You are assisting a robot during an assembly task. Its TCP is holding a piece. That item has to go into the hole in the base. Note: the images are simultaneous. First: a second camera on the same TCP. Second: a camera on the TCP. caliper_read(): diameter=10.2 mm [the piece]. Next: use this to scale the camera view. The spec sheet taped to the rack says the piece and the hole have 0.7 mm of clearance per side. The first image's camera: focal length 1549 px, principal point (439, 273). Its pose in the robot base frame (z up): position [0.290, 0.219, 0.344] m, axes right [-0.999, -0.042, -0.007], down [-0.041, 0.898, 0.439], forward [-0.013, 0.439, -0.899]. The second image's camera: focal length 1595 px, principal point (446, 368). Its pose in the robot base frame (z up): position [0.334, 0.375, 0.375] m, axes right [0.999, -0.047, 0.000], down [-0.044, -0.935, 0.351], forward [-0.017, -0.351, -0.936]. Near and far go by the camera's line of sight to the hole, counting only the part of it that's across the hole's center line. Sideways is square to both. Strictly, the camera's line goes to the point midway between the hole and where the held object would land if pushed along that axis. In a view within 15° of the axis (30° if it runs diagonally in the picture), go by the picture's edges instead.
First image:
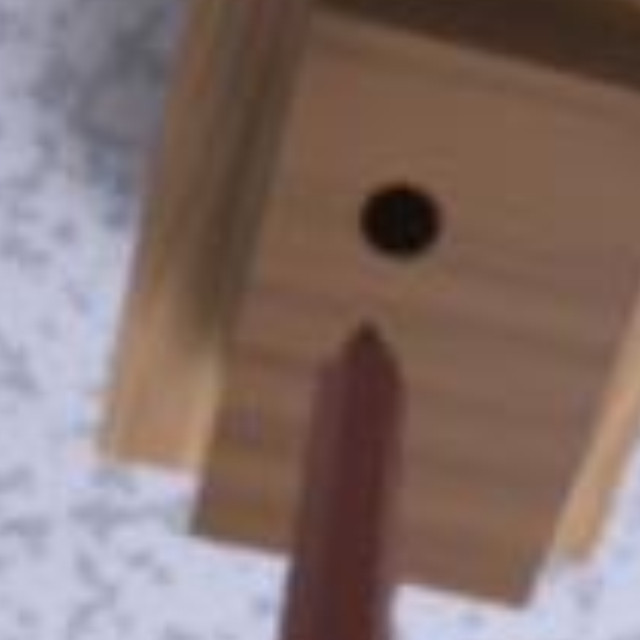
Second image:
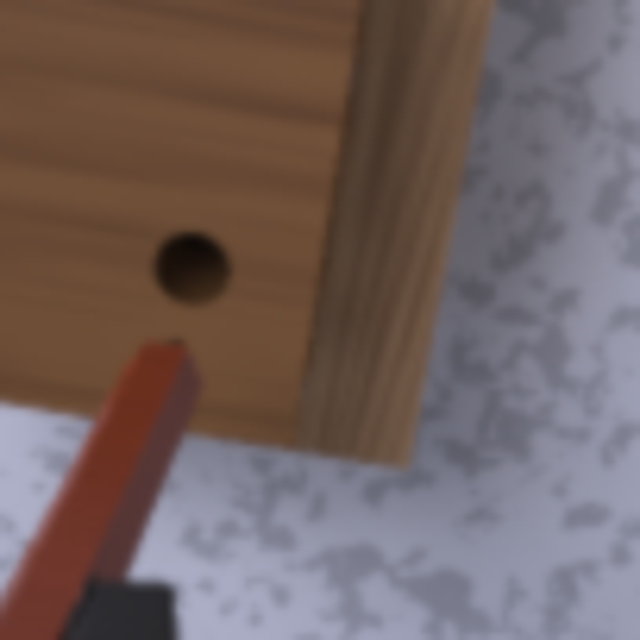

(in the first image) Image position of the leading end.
(367, 325)

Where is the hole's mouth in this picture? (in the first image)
(400, 221)

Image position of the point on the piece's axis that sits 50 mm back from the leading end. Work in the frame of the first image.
(341, 580)

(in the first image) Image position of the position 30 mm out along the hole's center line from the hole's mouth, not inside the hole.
(393, 322)

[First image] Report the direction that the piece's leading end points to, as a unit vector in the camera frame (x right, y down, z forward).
[0.01, -0.44, 0.90]

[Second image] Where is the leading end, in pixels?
(179, 342)

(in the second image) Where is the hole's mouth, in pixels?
(192, 269)

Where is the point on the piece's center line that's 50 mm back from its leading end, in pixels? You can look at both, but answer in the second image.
(102, 507)

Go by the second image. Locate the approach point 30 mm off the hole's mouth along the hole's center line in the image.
(158, 335)

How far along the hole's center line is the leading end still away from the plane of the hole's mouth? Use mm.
31.9 mm

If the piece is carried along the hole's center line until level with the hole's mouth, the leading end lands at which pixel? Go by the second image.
(212, 270)

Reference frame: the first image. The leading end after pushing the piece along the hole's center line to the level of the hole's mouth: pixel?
(378, 218)

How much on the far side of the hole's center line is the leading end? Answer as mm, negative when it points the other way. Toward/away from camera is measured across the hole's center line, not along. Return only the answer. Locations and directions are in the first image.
-0.3

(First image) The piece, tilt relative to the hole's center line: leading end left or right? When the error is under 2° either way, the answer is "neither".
neither

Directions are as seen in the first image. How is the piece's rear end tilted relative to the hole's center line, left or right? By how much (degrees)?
0°

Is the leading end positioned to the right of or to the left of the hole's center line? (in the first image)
Left

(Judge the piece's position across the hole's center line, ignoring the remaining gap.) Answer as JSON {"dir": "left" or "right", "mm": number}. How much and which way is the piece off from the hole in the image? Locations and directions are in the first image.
{"dir": "left", "mm": 3.1}

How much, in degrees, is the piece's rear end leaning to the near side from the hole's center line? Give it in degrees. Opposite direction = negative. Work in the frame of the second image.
0

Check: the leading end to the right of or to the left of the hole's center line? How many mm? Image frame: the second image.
Right, 2.9 mm
